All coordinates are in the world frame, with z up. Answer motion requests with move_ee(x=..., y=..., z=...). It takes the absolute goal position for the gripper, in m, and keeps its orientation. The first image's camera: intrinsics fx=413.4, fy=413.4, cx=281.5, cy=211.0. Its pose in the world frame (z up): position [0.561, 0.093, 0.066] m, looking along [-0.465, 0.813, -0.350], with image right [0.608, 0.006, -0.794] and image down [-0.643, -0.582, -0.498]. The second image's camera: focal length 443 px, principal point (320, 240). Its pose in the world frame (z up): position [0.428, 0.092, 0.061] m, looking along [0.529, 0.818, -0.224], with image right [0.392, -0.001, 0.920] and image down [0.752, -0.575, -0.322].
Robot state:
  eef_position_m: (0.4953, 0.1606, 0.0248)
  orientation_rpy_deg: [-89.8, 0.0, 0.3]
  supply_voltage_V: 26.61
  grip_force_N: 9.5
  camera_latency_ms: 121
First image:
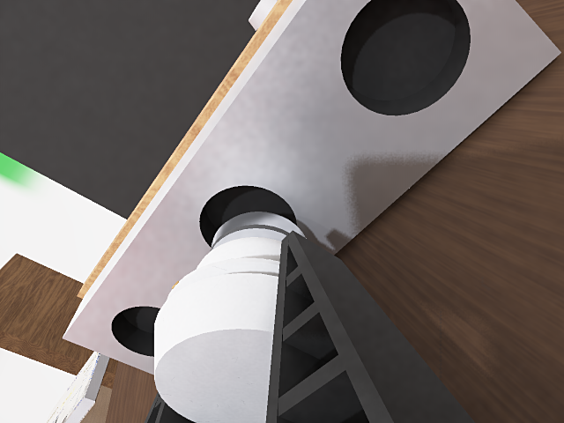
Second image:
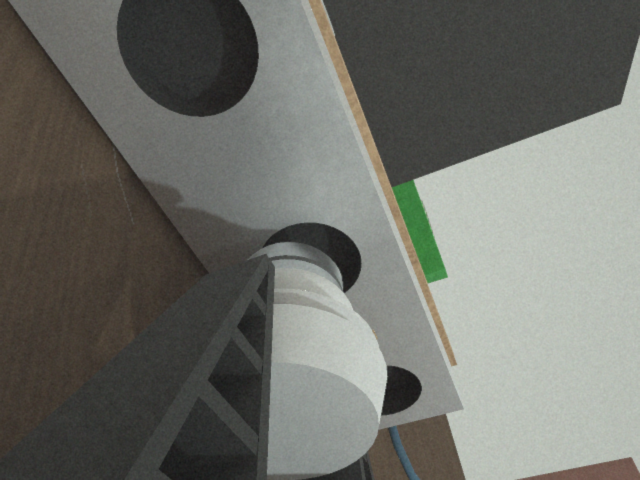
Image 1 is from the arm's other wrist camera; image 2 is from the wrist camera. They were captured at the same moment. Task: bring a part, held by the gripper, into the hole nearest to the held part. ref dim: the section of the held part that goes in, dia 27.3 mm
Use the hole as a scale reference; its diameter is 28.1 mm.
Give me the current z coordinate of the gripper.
0.0248 m

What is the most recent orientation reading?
[-89.8, 0.0, 0.3]
